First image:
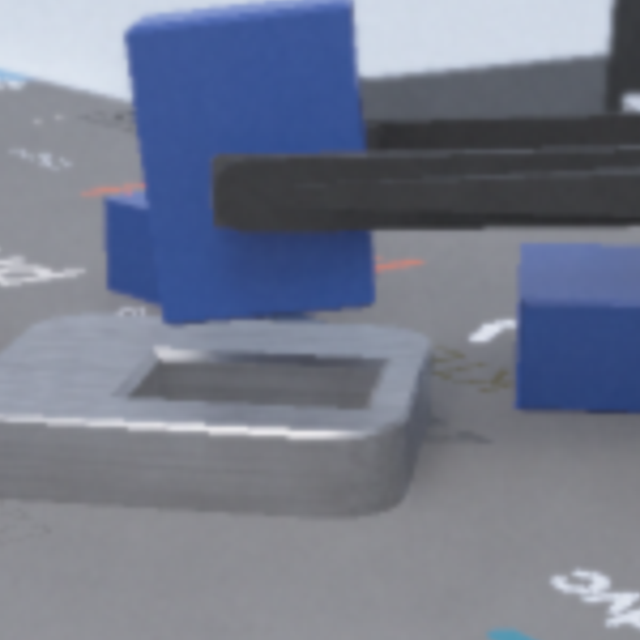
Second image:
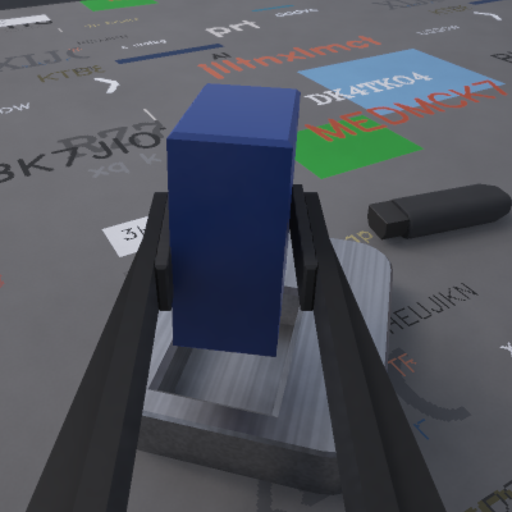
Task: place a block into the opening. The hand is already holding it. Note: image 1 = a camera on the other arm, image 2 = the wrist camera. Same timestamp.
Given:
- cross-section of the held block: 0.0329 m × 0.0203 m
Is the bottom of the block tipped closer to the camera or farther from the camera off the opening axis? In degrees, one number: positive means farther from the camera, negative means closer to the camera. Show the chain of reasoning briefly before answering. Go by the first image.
If it were straight, the block would be seen about 76° from end-on
It's seen about 77° from end-on
Its rear end leans 77 - 76 = 1° farther from the camera, so its bottom points closer to the camera
So: -1
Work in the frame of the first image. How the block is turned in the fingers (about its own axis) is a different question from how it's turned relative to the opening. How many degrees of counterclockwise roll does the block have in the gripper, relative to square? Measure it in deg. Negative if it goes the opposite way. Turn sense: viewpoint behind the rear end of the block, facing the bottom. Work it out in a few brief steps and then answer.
Across its bottom, its midline runs from [176, 312] to [371, 293]
Square in the fingers, that would run from [176, 315] to [370, 290]
So it's rolled about 8° clockwise
So: -8
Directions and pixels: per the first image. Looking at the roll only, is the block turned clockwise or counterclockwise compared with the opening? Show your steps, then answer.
Across its bottom, its midline runs from [176, 312] to [371, 293]
Matched to the opening, that would run from [178, 309] to [370, 296]
So it's rolled about 7° counterclockwise
So: counterclockwise
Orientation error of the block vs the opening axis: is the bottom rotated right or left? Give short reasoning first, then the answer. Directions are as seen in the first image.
Bottom at [273, 302]
30 mm back along its center line: [251, 108]
If it were straight, that would be at [272, 107]
The difference has a component of 20.7 px left
At about 6.6 px/mm, that's 20.7 / 6.6 = 3.1 mm
Its rear end leans asin(3.1 / 30) = 6° that way, so its bottom points right
So: right
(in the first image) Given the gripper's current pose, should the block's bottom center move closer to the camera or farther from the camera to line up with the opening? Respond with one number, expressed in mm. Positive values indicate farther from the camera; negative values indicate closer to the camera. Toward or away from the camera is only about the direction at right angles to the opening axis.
-0.1
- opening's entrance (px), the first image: [255, 377]
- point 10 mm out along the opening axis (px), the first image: [254, 316]
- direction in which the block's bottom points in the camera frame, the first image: [0.11, 0.91, 0.40]
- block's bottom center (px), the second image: [235, 305]
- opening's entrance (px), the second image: [236, 334]
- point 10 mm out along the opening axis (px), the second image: [236, 303]
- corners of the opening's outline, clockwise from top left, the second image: [208, 276], [302, 292], [272, 410], [156, 385]
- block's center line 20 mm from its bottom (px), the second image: [238, 225]
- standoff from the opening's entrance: 12.2 mm
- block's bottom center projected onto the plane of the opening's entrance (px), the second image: [235, 344]
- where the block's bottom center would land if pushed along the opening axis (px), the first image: [273, 377]
